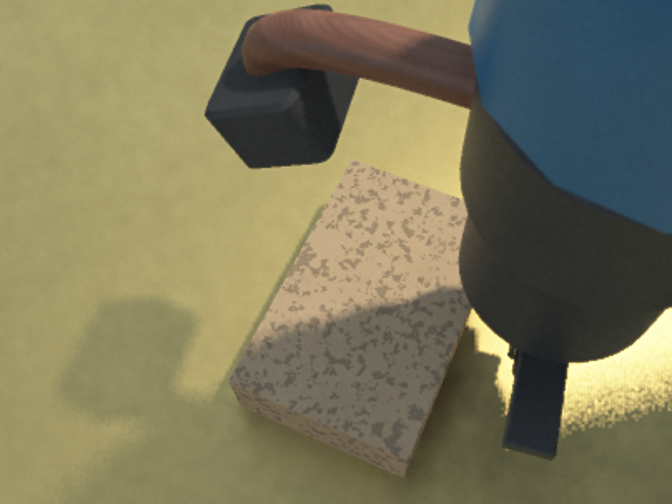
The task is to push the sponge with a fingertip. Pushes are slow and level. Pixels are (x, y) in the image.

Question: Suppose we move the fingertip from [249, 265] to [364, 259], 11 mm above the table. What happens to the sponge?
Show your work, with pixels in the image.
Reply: In the image, it goes mostly right.
The center of mass is at [376, 309]. Projected to the push's height, it's at [375, 313].
The push's line passes above the center of mass.
Pushing right, above the center of mass, turns it clockwise.
Answer: It slides, and turns clockwise by about 20° (seen from above).
